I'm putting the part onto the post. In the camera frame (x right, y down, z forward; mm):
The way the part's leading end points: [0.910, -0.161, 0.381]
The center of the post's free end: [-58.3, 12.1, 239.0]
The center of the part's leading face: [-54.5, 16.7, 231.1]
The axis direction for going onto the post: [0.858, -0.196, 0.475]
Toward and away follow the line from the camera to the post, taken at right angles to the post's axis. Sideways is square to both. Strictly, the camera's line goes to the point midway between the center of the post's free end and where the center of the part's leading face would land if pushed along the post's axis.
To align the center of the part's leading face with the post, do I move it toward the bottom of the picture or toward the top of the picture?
up

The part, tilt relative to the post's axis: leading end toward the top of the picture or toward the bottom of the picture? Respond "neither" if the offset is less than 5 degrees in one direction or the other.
neither

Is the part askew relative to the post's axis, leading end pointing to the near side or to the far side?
near side

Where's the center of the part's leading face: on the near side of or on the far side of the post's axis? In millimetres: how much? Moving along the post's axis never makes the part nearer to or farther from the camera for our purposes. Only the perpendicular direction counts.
8.3 mm to the near side
